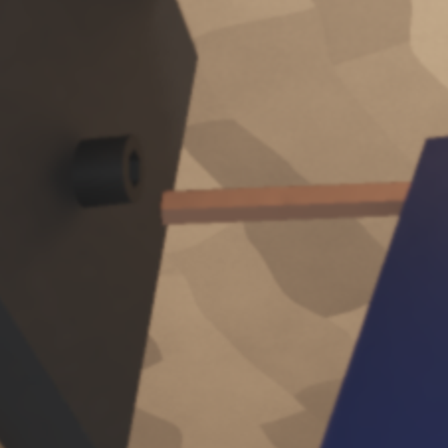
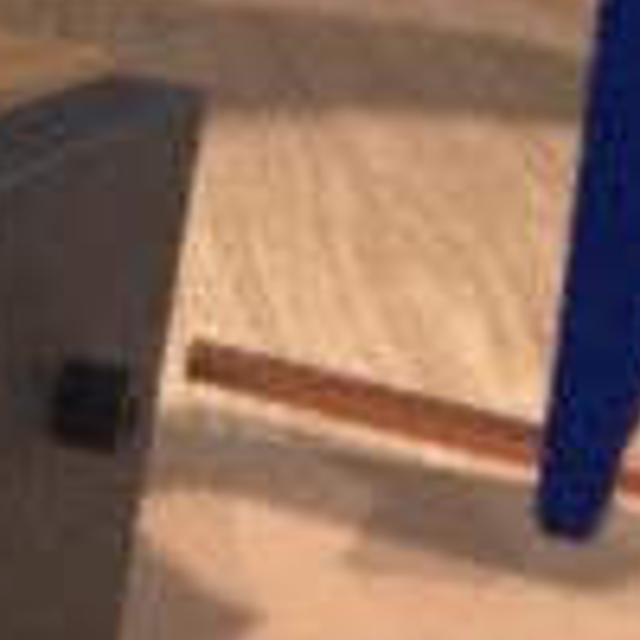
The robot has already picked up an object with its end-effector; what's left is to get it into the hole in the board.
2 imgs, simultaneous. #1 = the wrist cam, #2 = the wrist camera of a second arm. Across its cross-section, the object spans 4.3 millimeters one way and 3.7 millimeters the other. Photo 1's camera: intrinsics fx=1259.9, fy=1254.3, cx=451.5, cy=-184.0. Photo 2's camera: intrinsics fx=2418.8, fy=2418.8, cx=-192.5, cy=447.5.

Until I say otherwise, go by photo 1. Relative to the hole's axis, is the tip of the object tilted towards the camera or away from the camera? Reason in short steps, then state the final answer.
If it were straight, the object would be seen about 72° from end-on
It's seen about 77° from end-on
Its back end leans 77 - 72 = 5° away from the camera, so its tip points towards the camera
=> Towards
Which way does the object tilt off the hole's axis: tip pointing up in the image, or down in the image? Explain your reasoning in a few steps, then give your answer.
Tip at (163, 207)
20 mm back along its center line: (335, 201)
If it were straight, that would be at (332, 191)
The difference has a component of 10.4 px down in the image
At about 8.98 px/mm, that's 10.4 / 8.98 = 1.2 mm
Its back end leans asin(1.2 / 20) = 3° that way, so its tip points up in the image
=> Up
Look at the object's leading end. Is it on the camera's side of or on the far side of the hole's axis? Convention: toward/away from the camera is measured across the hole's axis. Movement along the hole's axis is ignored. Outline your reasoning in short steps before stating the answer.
Photo 1: tip at (163, 207), hole at (134, 168)
Photo 2: tip at (191, 359), hole at (131, 414)
Let g be the gap along the axis, d the offset away from photo 1's camera, and s the offset downward in photo 1
s ≈ 4.8 mm
In photo 1 it looks 3.0 mm out along the axis: 0.95 g + 0.32 d - 0.01 s = 3.0
In photo 2 it looks -5.7 mm across the axis (down is positive): 0.81 d - 0.59 s = -5.7
Solving: g = 4.4 mm, d = -3.5 mm
=> Camera's side
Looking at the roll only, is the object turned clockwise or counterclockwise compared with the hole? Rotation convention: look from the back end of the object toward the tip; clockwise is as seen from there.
Clockwise
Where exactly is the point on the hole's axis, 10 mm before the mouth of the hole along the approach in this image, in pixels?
(216, 160)
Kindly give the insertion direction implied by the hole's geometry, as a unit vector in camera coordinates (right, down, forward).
[-0.99, 0.12, 0.06]
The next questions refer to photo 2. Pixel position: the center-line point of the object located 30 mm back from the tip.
(540, 447)
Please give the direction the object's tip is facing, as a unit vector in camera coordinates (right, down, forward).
[-0.86, -0.25, 0.44]
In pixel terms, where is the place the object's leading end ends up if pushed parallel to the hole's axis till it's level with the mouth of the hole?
(141, 348)
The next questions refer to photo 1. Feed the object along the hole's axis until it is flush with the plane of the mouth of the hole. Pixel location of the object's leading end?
(125, 211)
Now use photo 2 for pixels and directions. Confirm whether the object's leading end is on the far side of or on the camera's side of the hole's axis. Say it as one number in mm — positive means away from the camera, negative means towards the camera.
-1.7
